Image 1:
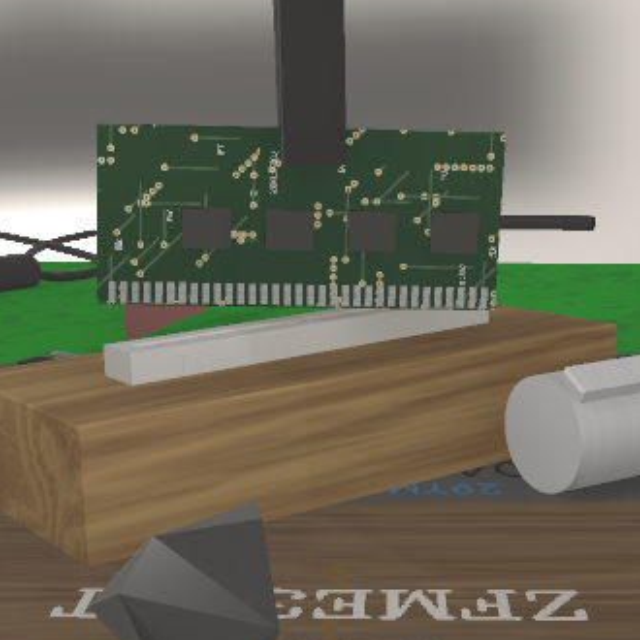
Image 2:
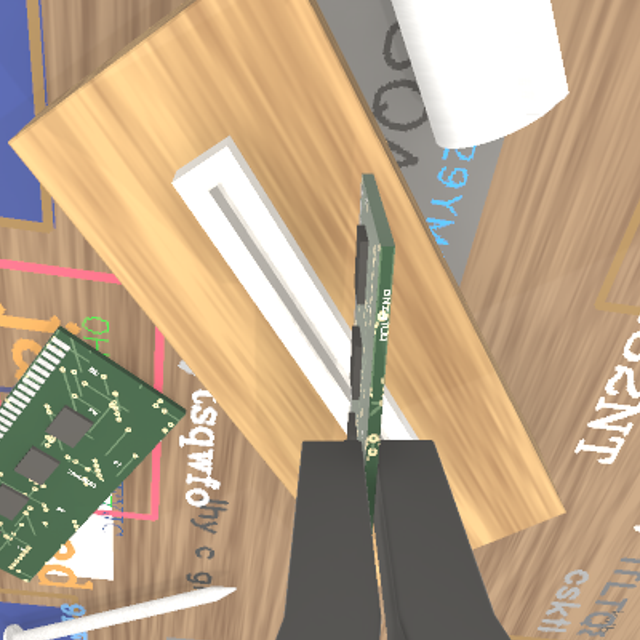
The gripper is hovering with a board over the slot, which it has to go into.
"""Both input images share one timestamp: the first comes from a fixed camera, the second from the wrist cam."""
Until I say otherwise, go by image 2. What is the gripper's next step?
Swing the board's rear end 3 degrees away from the viewer, pivoting on its leading end. Turn it 31 degrees anticlockwise, as seen from its rear end. Shift the board 2.9 mm to the left and 2.8 mm toward the viewer. Then guide it straight in.

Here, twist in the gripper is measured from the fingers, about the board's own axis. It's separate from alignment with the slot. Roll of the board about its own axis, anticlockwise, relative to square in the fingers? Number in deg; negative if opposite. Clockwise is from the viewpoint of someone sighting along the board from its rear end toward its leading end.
0
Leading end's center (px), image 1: x=297, y=306
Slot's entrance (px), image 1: x=309, y=318
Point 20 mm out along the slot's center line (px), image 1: x=306, y=203
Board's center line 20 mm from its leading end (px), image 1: x=300, y=189
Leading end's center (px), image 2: x=355, y=392
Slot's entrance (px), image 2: x=335, y=371
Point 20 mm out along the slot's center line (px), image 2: x=341, y=443
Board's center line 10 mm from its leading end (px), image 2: x=359, y=424
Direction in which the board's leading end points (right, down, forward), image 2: [0.00, -0.59, 0.81]
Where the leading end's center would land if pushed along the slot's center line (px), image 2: x=354, y=383
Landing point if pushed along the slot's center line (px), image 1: x=297, y=322
